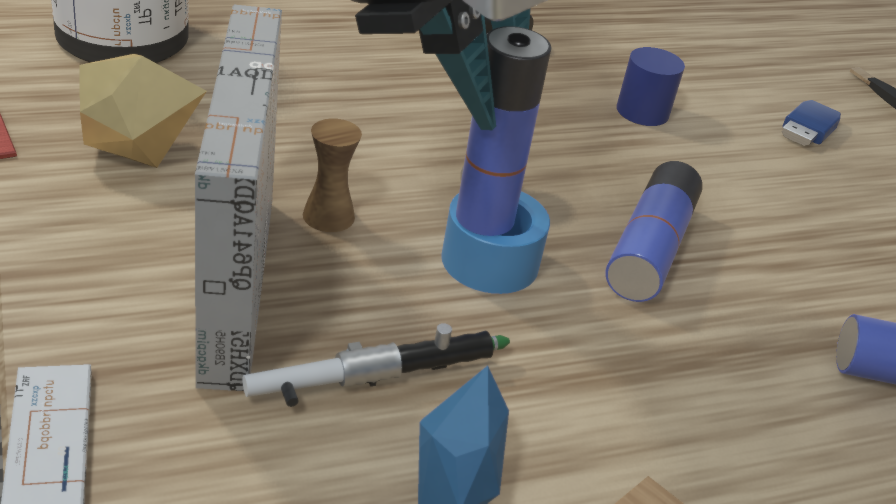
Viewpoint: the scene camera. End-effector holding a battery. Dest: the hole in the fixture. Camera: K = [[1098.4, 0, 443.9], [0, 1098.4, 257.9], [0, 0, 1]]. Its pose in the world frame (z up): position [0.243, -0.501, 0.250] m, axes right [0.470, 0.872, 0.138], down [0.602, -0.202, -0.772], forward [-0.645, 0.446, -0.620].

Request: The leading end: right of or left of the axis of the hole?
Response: left
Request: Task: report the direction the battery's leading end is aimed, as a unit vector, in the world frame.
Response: [-0.01, 0.02, -1.00]
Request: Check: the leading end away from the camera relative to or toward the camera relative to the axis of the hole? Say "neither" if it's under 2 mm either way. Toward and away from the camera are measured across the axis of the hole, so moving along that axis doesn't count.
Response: toward
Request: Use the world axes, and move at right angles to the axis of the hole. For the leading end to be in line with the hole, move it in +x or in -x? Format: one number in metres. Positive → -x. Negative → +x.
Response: 0.0012
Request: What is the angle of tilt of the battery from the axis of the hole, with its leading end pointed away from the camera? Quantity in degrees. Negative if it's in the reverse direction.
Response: 1
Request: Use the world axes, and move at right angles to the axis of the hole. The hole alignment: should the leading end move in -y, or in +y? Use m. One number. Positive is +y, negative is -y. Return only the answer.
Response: 0.0071
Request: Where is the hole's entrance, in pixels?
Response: [500, 213]
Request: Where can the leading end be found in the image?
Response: [485, 218]
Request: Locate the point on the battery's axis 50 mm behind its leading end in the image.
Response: [508, 96]
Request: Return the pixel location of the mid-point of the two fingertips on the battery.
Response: [502, 111]
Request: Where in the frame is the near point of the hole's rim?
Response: [496, 233]
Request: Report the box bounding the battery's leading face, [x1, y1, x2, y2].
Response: [455, 200, 514, 236]
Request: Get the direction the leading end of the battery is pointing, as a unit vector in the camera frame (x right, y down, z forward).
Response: [-0.13, 0.77, 0.63]
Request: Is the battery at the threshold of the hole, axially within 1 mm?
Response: yes
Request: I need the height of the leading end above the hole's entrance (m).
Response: 0.0007 m
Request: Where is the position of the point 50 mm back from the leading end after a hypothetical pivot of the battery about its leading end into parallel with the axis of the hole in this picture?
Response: [509, 95]
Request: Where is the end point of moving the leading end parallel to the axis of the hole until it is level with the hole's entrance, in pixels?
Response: [484, 219]
